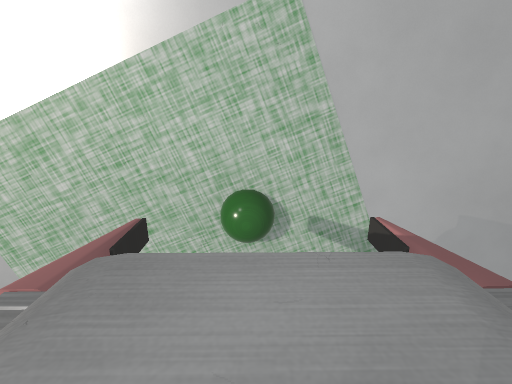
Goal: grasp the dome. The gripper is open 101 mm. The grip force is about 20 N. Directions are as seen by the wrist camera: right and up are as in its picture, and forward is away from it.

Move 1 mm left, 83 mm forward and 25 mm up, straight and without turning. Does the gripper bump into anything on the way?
Yes

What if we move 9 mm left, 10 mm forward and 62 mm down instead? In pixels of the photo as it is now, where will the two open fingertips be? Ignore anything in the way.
(138, 352) and (341, 350)

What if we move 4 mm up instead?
(147, 220) and (368, 219)

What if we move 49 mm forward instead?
(180, 218) and (335, 217)

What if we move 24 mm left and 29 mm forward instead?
(127, 221) and (305, 221)
